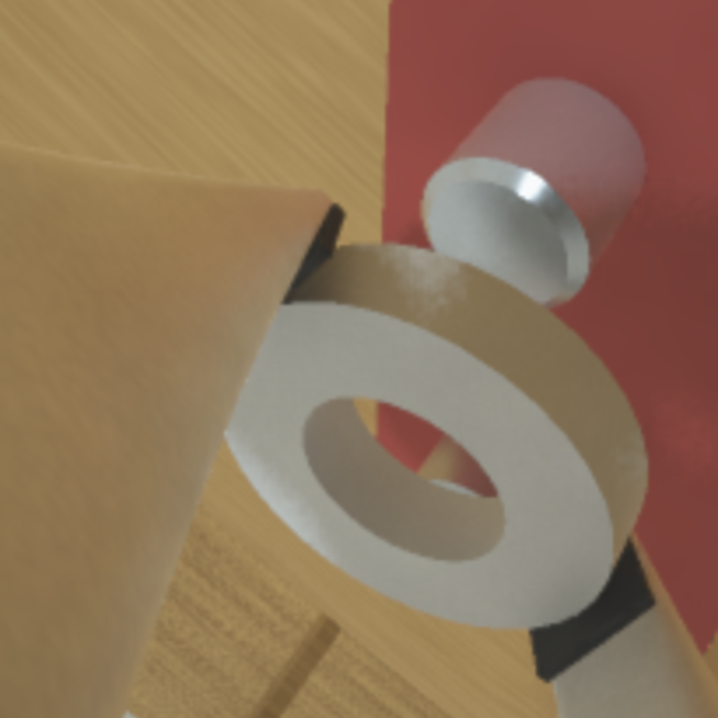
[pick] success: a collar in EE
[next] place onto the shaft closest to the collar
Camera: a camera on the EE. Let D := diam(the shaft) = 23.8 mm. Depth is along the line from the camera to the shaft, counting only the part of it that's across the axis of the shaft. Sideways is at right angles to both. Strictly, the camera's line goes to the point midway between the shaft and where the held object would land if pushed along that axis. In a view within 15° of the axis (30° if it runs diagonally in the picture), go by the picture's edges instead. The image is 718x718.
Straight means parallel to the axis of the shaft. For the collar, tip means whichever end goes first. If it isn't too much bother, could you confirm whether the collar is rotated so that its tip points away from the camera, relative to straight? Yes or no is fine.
Yes
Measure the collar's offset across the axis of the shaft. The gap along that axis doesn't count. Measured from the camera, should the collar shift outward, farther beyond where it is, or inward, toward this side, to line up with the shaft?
Inward
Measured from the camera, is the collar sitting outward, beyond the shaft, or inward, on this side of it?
Outward
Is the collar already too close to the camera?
No
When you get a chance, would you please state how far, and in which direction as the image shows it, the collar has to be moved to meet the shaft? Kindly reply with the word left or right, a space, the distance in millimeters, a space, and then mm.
left 7.1 mm
